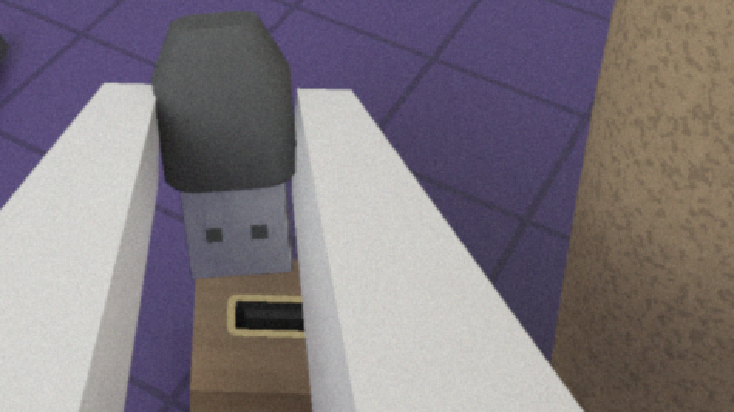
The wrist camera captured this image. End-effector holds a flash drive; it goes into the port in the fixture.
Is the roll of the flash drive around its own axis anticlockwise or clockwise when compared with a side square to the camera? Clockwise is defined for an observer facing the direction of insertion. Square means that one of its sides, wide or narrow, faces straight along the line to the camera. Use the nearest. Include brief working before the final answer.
Across its tip, its midline runs from [191, 270] to [292, 263]
Square to the camera, that would run from [191, 272] to [292, 261]
So it's rolled about 5° clockwise
Final answer: clockwise
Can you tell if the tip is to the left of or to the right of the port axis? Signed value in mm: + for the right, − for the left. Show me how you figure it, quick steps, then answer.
Tip at [242, 267], port at [282, 316]
Gap along the axis ≈ 14.9 mm
Pushed straight in, it lands at [238, 344]
Its miss has a component of 42.0 px to the left
Scale that way ≈ 7.84 px/mm
Offset = 42.0 / 7.84 = 5.4 mm
Final answer: -5.4
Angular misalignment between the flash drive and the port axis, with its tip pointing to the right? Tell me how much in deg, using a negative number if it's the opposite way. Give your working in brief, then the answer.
Tip at [242, 267]
30 mm back along its center line: [214, 27]
If it were straight, that would be at [250, 74]
The difference has a component of 42.2 px to the left
At about 9.5 px/mm, that's 42.2 / 9.5 = 4.4 mm
Its upper end leans asin(4.4 / 30) = 8° that way, so its tip points to the right
Final answer: 8
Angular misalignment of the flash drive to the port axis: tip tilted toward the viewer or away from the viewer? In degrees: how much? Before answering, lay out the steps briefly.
If it were straight, the flash drive would be seen about 40° from end-on
It's seen about 60° from end-on
Its upper end leans 60 - 40 = 20° away from the viewer, so its tip points toward the viewer
Final answer: toward, 20 deg
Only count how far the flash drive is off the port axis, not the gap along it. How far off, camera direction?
4.9 mm too close to the camera.
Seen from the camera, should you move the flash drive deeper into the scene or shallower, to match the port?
Deeper
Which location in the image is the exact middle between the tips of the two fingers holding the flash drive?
[226, 134]
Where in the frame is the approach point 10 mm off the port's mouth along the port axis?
[286, 265]
